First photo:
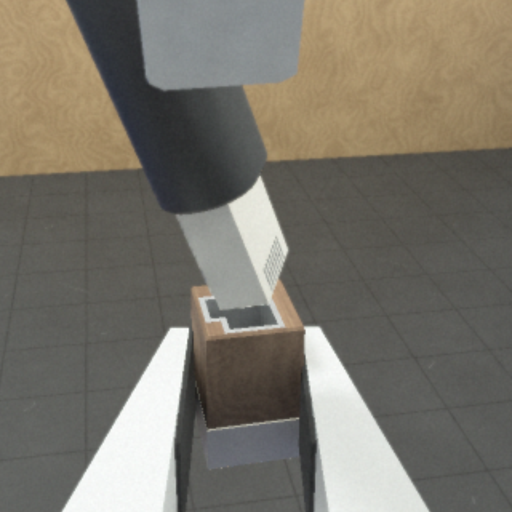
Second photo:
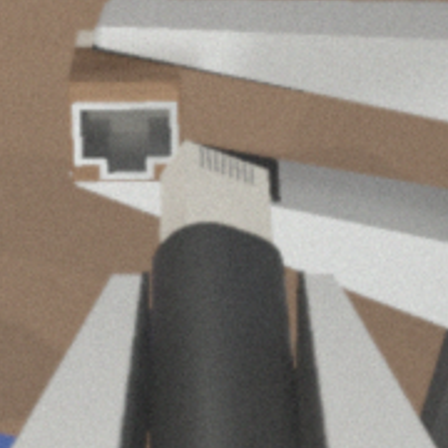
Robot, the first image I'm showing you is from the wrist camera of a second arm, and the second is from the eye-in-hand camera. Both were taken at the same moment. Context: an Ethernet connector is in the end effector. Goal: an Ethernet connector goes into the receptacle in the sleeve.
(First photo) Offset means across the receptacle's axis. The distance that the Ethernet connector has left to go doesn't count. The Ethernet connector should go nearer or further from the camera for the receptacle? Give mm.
Further, 11 mm.
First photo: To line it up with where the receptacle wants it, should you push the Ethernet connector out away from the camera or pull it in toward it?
Push out
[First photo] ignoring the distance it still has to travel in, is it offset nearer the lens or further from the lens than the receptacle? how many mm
nearer the lens, 11 mm
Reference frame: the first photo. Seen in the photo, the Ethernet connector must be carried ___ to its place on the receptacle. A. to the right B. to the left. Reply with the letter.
B
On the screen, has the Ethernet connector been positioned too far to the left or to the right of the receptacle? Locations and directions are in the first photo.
It has been positioned too far to the right.
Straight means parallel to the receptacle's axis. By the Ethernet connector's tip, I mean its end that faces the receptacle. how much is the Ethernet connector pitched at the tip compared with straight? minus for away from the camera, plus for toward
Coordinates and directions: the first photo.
-4°
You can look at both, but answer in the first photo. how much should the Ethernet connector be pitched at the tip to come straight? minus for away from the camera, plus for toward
+4°
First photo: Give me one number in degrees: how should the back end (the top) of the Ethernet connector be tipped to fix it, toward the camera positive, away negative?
-4°
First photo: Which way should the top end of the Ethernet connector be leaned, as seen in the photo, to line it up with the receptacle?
Right
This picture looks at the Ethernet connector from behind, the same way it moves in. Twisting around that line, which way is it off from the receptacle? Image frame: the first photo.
Clockwise.
